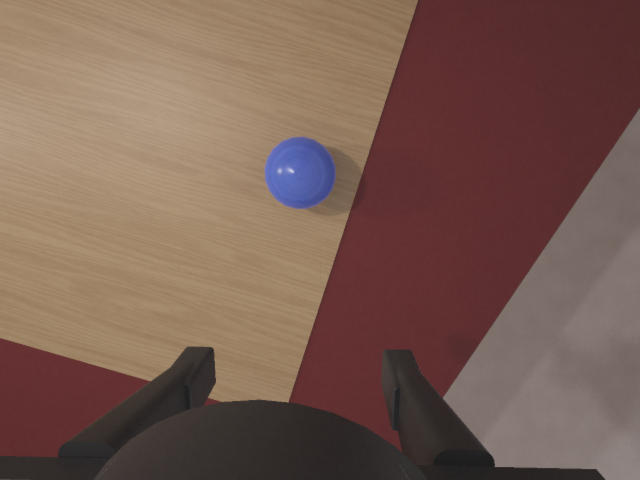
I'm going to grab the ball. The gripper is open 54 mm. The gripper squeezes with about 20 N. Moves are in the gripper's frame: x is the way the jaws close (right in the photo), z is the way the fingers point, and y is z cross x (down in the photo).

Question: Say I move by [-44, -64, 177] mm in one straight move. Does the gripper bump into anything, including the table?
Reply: Yes.

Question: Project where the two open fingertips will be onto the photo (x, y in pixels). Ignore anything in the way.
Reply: [224, 166] and [295, 166]

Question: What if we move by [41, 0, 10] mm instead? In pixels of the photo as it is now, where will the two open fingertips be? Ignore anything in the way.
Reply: [340, 351] and [496, 353]

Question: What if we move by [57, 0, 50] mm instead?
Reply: [372, 310] and [493, 311]

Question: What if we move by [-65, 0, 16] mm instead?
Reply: [57, 339] and [200, 341]

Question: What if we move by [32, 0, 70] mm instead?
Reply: [318, 294] and [425, 295]

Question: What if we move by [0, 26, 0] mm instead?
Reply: [219, 436] and [379, 440]

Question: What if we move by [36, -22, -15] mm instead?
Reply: [325, 321] and [527, 323]
